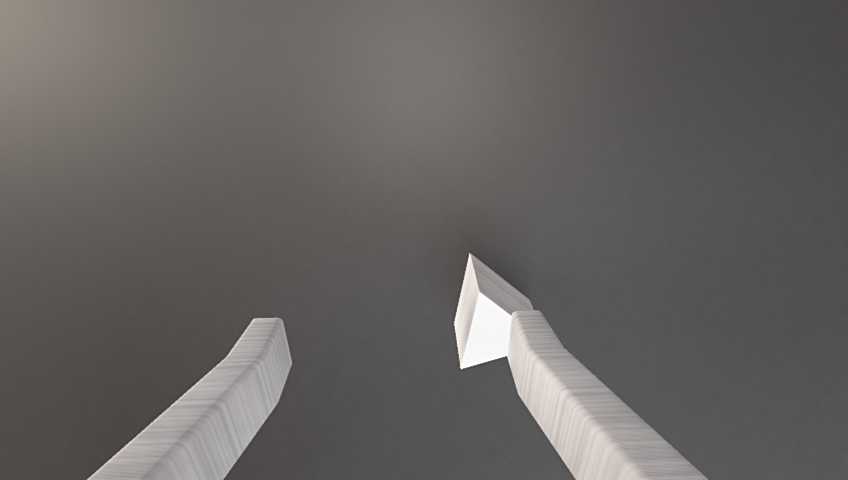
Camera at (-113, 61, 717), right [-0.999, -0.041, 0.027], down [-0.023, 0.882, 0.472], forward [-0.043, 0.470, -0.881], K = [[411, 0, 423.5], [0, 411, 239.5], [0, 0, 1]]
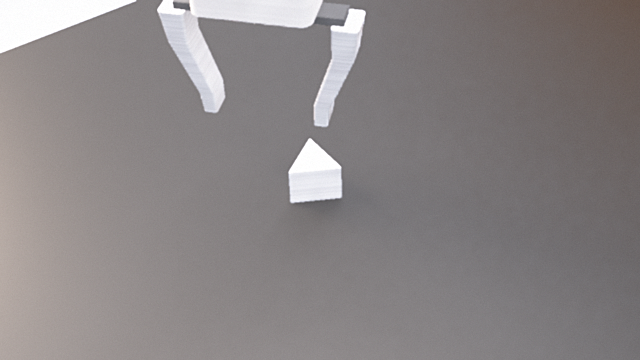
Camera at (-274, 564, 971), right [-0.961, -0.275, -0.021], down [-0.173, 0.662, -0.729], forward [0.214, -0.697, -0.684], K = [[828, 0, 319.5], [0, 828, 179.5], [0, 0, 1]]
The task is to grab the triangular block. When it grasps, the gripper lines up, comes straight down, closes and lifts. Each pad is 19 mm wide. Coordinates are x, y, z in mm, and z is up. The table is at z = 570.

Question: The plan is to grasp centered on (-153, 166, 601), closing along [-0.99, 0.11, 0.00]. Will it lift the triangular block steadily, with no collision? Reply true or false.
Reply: false
